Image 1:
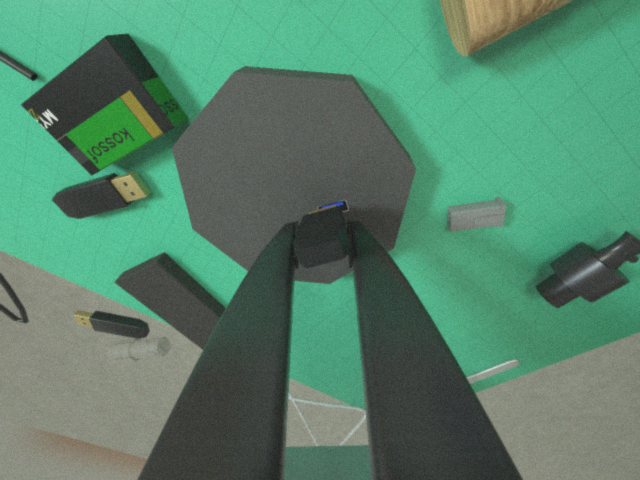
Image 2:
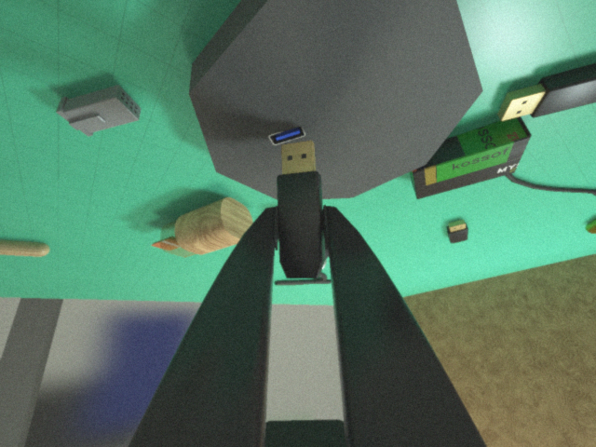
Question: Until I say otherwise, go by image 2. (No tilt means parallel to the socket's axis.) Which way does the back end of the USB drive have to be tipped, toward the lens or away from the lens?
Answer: Toward the lens
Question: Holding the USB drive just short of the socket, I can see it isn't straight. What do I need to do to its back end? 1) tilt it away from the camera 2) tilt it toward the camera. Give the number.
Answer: 2
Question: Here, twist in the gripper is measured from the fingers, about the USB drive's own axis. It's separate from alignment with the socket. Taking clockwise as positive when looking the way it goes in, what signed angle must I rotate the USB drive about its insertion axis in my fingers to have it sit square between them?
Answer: 15°
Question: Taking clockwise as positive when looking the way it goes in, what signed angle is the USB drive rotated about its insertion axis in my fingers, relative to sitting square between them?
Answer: -15°
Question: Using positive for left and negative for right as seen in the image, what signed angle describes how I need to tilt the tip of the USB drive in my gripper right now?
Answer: 4°
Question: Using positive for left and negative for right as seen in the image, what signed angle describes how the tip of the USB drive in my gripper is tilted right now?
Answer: -4°
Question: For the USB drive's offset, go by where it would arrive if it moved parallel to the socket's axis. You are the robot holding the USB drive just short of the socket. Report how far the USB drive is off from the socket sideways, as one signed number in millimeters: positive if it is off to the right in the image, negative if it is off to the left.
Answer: +3.7 mm
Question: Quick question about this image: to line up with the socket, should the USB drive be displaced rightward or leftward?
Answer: It should be displaced leftward.
